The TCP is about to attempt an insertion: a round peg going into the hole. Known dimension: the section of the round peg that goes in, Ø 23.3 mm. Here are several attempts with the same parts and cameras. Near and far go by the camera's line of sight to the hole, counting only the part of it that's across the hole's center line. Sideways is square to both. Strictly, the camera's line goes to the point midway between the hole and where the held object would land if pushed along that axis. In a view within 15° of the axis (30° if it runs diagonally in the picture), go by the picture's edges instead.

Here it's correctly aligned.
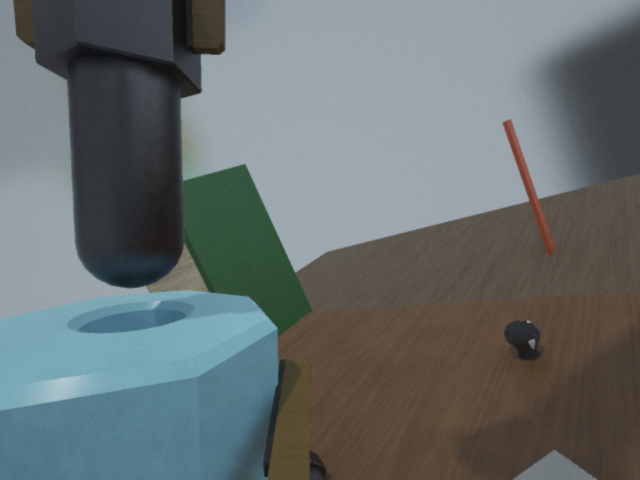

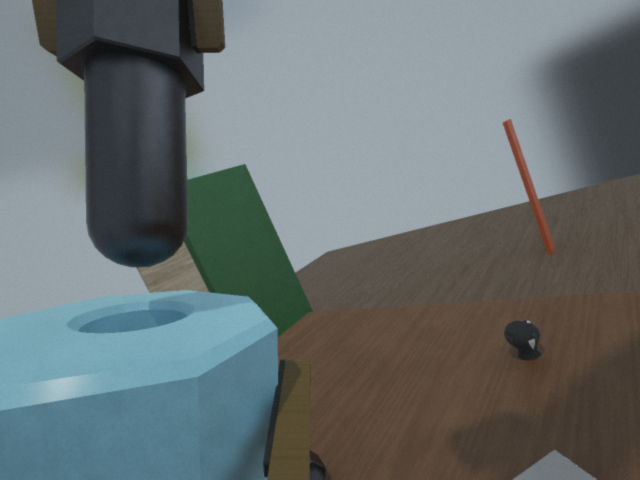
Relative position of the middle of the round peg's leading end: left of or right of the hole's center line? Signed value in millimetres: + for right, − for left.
1.5
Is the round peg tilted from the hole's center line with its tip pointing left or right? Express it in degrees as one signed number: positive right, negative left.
-1
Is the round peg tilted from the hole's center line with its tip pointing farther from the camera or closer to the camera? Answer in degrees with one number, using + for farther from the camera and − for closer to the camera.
-6

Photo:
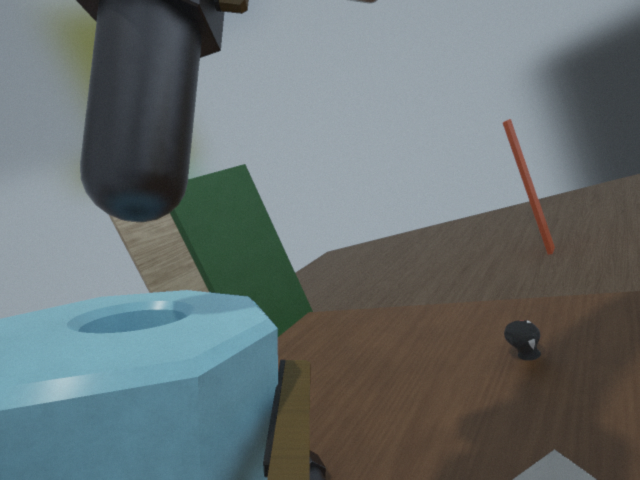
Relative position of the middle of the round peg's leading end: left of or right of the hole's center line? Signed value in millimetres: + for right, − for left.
0.0
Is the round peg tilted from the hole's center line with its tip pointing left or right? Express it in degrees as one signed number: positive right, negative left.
-7
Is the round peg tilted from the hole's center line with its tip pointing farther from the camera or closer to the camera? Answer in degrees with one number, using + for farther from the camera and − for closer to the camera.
-4

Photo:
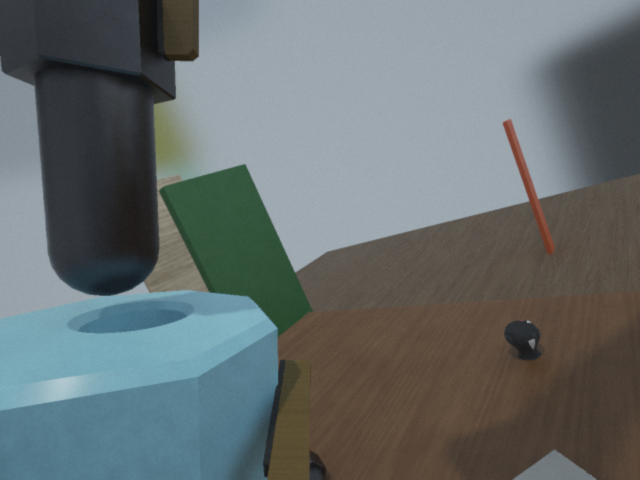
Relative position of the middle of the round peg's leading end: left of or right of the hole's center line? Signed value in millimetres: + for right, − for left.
-5.3
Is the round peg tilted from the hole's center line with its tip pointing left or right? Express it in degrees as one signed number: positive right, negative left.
1
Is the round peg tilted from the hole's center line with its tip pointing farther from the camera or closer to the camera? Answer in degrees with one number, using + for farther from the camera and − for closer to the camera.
3

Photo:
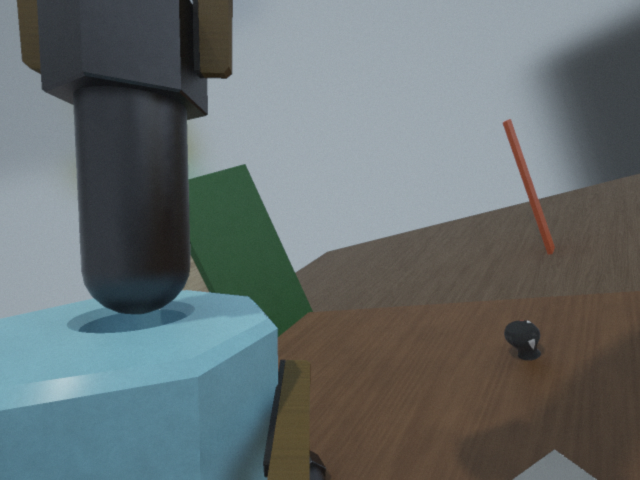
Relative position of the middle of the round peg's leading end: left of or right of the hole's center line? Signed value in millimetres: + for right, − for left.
1.1
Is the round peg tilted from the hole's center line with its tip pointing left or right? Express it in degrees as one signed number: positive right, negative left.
0
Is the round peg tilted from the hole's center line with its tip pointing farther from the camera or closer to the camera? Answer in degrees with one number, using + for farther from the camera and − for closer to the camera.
0

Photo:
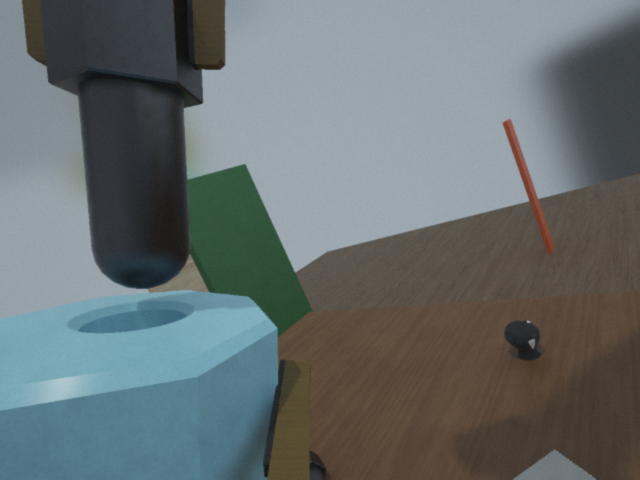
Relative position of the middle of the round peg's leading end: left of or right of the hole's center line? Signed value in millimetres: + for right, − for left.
2.7
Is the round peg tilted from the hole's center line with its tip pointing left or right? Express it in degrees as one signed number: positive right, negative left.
2
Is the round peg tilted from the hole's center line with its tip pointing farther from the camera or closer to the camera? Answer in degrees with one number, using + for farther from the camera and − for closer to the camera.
3

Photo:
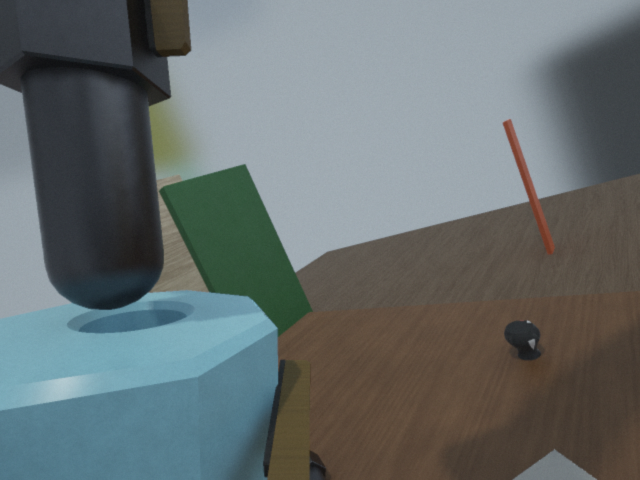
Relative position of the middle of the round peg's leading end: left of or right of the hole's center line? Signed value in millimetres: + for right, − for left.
-4.3
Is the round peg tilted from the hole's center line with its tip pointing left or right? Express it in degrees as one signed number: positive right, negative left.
4
